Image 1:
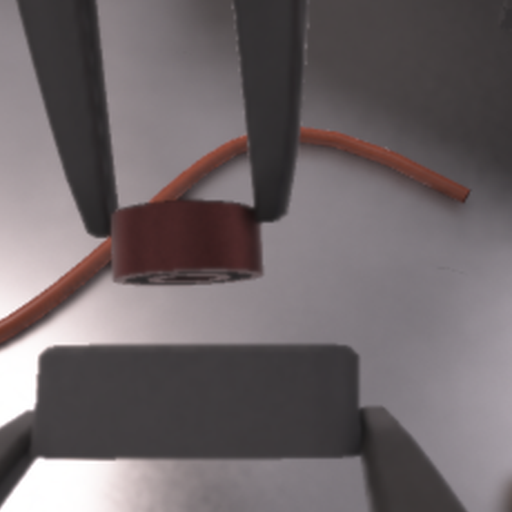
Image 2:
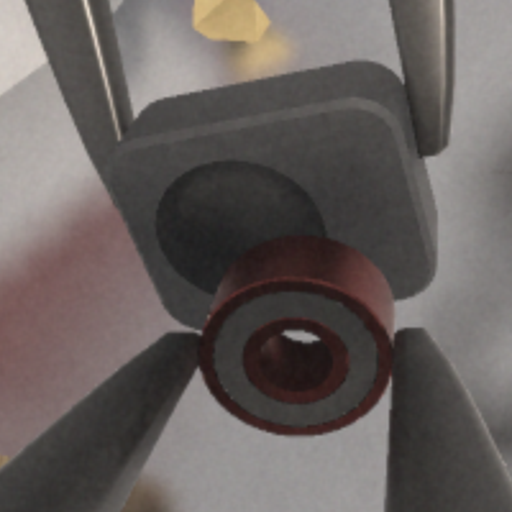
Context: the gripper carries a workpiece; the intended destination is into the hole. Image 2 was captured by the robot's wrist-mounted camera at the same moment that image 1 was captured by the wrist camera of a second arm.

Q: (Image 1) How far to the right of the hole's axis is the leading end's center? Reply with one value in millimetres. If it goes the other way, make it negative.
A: -9.9
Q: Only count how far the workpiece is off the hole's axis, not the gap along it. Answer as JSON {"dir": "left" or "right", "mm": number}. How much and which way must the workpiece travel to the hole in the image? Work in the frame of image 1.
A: {"dir": "right", "mm": 9.9}
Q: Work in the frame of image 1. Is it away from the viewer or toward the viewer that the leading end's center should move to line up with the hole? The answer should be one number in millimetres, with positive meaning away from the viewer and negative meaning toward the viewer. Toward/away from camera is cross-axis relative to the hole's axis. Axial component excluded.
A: -8.5
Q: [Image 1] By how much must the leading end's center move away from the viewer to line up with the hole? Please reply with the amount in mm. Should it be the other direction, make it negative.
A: -8.5
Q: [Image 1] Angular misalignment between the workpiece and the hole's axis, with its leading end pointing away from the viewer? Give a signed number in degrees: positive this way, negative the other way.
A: 4.1
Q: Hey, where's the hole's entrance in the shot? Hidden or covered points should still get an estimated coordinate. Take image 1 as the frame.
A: [244, 353]
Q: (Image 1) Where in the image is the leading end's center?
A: [189, 278]
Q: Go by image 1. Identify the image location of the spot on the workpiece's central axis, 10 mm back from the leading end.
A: [187, 224]
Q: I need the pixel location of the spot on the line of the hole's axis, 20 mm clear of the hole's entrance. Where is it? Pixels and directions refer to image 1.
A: [246, 238]
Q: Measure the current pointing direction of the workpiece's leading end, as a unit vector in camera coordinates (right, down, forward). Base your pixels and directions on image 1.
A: [0.06, 0.99, -0.14]
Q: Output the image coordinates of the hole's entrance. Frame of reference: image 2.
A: [241, 234]
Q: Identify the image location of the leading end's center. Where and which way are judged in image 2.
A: [305, 313]
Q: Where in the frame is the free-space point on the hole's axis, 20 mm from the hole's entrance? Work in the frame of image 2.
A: [211, 313]
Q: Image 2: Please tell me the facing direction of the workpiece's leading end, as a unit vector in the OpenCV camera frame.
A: [-0.04, -0.40, 0.92]
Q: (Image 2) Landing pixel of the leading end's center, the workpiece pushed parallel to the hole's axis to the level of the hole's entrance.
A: [318, 258]
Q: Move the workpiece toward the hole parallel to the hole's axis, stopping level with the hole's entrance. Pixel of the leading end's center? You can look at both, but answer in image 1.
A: [186, 357]
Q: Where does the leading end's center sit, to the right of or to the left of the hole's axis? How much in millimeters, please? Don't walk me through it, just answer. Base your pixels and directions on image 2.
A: right, 13.1 mm
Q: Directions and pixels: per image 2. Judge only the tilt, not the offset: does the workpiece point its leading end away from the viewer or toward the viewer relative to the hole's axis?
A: away
